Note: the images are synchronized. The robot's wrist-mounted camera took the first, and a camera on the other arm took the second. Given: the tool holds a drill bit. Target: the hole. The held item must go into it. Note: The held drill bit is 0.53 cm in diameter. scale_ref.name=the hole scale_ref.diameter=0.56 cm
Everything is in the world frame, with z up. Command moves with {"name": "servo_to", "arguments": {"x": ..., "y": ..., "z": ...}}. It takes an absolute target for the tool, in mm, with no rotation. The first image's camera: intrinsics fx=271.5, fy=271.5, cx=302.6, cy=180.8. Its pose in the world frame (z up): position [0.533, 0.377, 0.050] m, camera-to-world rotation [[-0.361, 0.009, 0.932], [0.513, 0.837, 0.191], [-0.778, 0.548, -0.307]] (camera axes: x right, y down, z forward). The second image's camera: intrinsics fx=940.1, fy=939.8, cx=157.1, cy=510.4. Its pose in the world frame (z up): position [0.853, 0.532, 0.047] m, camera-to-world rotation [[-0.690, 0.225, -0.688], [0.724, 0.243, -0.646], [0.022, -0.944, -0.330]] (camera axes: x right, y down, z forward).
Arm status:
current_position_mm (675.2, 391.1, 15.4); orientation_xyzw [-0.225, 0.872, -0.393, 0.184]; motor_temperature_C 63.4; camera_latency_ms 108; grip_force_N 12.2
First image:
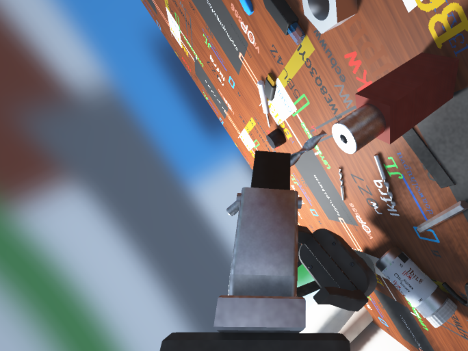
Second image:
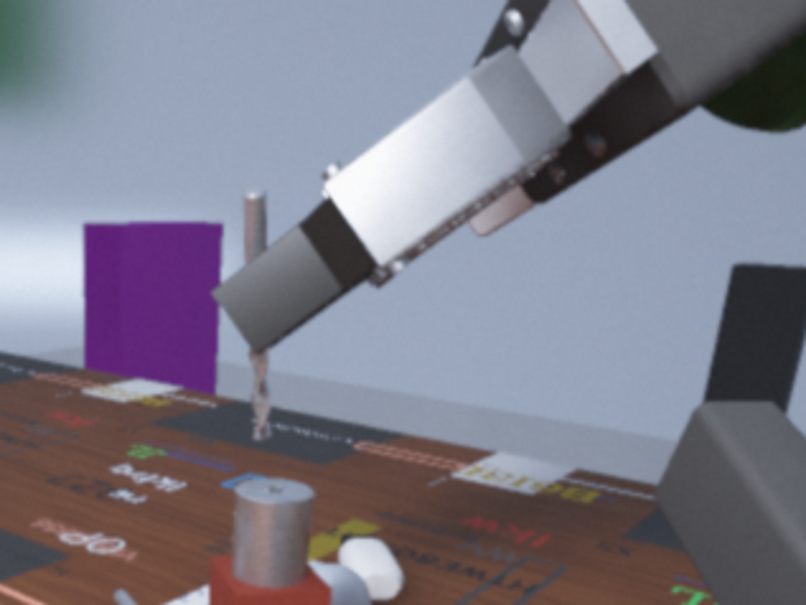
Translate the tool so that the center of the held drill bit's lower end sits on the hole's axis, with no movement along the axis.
{"name": "servo_to", "arguments": {"x": 681.0, "y": 400.5, "z": 15.4}}

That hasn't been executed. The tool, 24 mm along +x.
{"name": "servo_to", "arguments": {"x": 699.2, "y": 391.1, "z": 15.4}}

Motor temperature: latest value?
63.4 C
